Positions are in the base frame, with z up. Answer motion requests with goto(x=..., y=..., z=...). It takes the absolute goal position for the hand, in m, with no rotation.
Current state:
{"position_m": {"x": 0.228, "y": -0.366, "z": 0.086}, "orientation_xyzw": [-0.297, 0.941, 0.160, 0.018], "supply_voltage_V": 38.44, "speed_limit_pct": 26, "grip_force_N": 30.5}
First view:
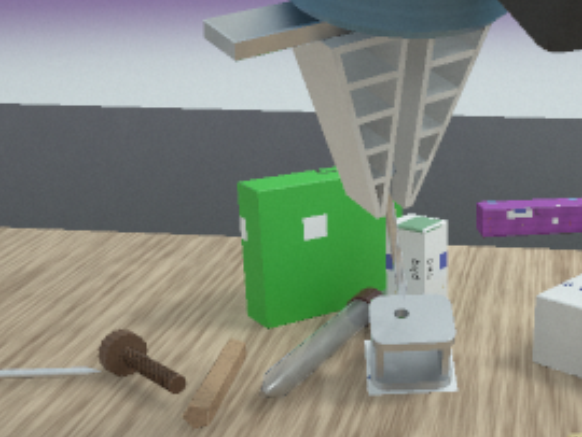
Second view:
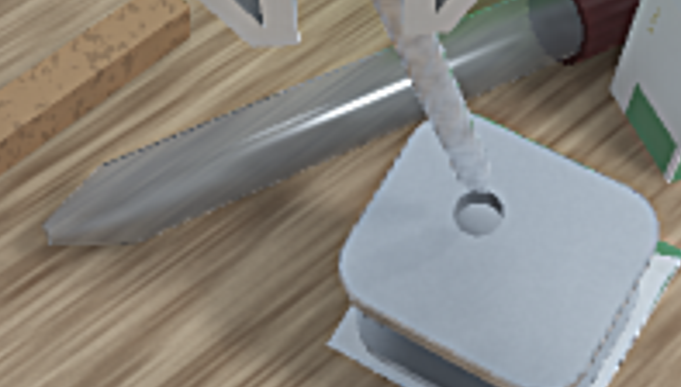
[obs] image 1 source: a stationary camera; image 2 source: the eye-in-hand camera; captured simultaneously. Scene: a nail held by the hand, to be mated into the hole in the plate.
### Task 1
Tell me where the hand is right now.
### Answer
{"x": 0.228, "y": -0.366, "z": 0.086}

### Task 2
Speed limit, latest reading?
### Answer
26%
